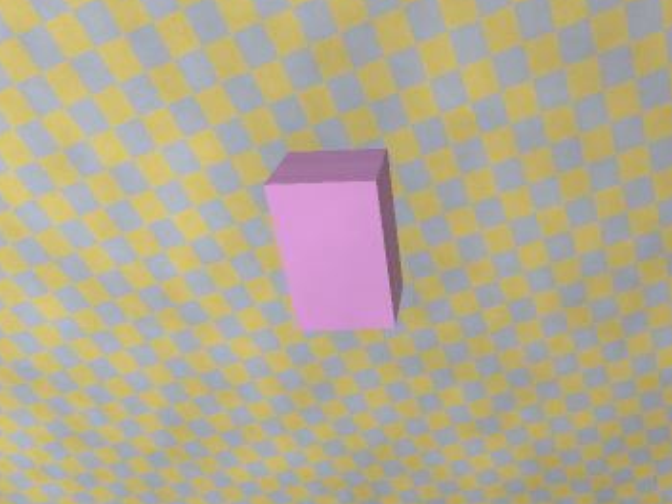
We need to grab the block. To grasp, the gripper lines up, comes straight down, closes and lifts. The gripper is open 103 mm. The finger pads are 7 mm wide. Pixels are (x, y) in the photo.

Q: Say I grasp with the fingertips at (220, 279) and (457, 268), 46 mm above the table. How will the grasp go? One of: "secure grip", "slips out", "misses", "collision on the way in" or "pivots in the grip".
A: misses
